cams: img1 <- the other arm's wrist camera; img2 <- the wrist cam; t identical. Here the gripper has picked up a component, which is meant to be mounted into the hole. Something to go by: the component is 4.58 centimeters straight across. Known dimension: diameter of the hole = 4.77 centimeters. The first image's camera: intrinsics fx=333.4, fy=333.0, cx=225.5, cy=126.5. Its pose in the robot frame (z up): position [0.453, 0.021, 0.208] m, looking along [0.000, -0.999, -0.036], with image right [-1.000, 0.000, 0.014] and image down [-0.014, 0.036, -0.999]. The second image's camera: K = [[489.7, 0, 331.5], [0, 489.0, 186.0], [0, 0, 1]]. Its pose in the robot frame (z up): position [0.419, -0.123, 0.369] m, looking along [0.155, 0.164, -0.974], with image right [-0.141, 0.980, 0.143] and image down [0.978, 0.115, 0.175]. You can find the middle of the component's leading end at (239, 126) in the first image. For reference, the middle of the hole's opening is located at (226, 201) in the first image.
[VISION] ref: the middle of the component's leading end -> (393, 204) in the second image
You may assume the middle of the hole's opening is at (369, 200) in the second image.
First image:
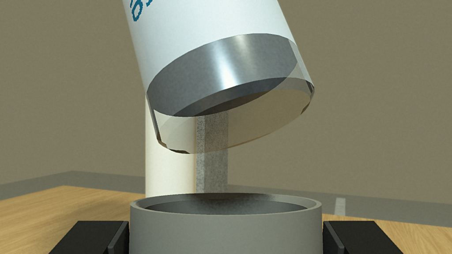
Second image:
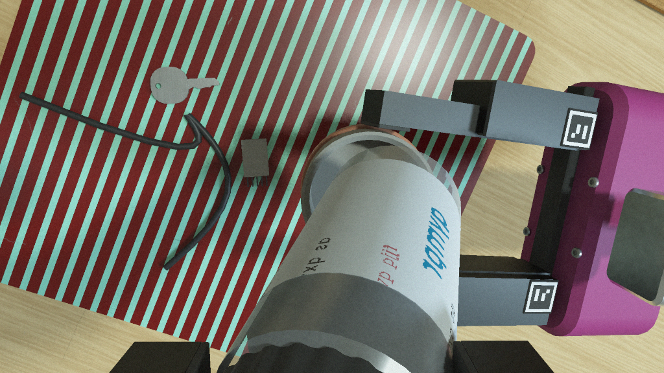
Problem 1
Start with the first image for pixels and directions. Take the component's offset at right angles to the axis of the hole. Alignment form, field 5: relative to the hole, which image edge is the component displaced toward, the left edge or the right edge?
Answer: Right edge

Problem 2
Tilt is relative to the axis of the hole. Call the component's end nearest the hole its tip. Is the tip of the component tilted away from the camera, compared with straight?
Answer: No

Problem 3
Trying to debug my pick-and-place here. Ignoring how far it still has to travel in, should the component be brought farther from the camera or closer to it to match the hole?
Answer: Farther

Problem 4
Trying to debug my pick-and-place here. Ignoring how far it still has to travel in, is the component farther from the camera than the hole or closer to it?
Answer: Closer

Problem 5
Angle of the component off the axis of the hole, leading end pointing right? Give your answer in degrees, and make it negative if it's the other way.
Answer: 17

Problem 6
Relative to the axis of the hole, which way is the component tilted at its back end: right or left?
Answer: left
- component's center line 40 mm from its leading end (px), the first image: (201, 12)
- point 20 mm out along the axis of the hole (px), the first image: (226, 133)
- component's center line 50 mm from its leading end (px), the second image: (367, 289)
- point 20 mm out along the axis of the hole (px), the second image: (373, 211)
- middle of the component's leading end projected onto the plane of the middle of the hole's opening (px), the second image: (387, 193)
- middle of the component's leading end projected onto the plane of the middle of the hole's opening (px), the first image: (239, 203)
